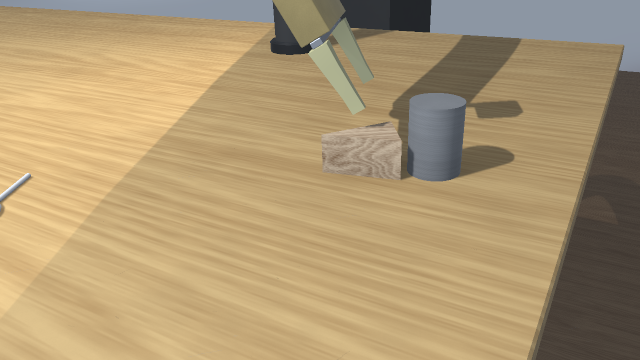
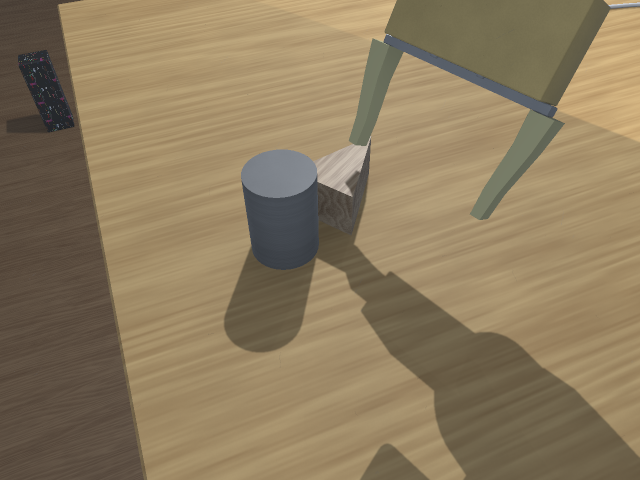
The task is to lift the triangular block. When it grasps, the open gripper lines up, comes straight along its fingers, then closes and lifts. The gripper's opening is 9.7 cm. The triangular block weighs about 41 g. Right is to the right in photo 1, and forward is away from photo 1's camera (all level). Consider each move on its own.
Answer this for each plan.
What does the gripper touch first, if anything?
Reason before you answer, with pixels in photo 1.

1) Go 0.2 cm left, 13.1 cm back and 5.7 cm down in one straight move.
Path of the gripper's tip: (364, 94) to (373, 206)
Height above the table: 5.6 cm to -0.1 cm
After 9.2 cm, a finger hits the triangular block at (379, 138).
Answer: The triangular block

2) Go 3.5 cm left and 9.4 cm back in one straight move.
Path of the gripper's tip: (364, 94) to (331, 127)
Height above the table: 5.6 cm to 5.6 cm
Nothing is in the way.
Answer: Nothing

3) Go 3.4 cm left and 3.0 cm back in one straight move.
Path of the gripper's tip: (364, 94) to (331, 104)
Height above the table: 5.6 cm to 5.6 cm
Nothing is in the way.
Answer: Nothing

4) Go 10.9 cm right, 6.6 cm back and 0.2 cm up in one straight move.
Path of the gripper's tip: (364, 94) to (492, 109)
Height above the table: 5.6 cm to 5.8 cm
After 4.6 cm, a finger hits the cylinder at (412, 112).
Answer: The cylinder

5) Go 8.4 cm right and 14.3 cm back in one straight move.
Path of the gripper's tip: (364, 94) to (489, 144)
Height above the table: 5.6 cm to 5.6 cm
After 10.3 cm, a finger hits the cylinder at (437, 101).
Answer: The cylinder
